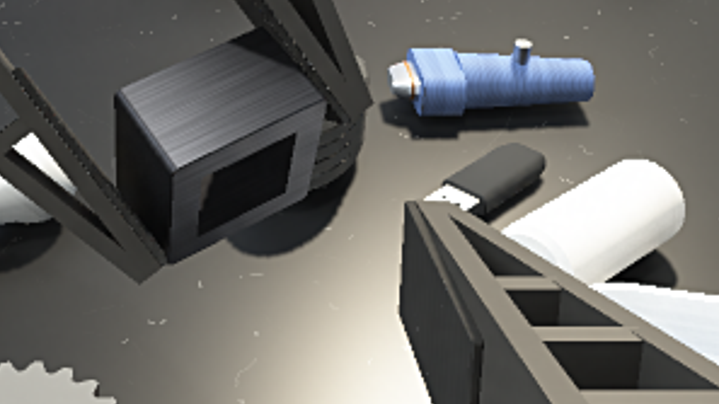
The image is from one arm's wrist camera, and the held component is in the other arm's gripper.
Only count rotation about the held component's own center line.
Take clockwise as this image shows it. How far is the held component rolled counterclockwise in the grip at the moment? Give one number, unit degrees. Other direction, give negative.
-21
